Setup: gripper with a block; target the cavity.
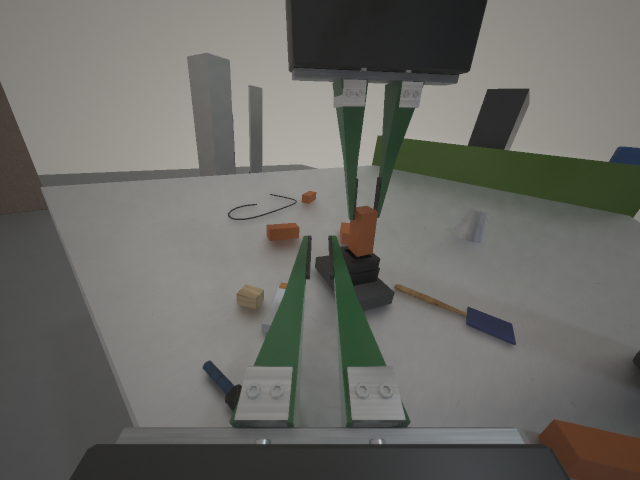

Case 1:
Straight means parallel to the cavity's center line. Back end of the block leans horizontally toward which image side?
Left
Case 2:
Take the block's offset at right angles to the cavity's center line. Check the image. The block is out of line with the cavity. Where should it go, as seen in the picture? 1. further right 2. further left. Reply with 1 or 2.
2
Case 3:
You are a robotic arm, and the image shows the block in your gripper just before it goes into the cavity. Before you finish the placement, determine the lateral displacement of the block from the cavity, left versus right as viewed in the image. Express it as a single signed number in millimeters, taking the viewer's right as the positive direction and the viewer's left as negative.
+2.0 mm
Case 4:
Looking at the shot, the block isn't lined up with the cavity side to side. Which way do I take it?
Left
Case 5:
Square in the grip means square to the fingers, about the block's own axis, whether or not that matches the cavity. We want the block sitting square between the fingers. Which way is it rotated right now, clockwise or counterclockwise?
Right now it's rotated counterclockwise, by 10°.
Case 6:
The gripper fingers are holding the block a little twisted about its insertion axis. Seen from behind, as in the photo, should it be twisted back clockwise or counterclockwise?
Clockwise
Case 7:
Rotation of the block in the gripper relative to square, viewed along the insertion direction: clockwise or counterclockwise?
Counterclockwise
